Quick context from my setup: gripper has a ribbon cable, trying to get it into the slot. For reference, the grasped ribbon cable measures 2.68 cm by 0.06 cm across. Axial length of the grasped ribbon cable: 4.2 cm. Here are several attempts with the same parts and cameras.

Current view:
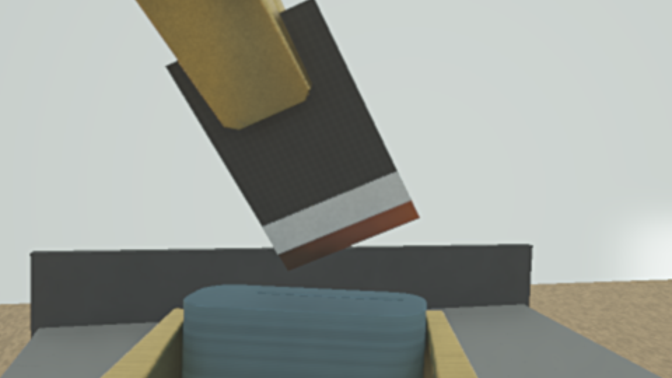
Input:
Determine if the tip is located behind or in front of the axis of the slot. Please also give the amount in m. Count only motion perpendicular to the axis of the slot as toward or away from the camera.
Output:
0.0022 m in front
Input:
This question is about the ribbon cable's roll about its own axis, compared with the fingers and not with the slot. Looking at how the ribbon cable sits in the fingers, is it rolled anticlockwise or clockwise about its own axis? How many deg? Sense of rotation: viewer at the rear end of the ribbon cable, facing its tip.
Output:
0°
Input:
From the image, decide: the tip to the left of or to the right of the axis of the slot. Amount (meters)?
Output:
0.0040 m right
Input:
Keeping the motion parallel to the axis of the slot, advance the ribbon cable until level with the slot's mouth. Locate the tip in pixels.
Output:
[351, 299]

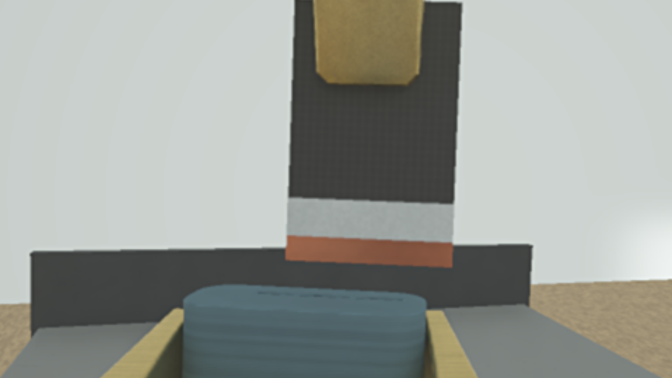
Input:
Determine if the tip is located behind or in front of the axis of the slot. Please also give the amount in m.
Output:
0.0170 m in front
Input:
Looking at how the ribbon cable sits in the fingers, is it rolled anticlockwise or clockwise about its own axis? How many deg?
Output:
0°
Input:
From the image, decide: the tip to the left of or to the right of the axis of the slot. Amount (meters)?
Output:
0.0065 m right
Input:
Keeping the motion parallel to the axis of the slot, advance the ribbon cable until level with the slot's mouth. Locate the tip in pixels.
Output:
[366, 320]
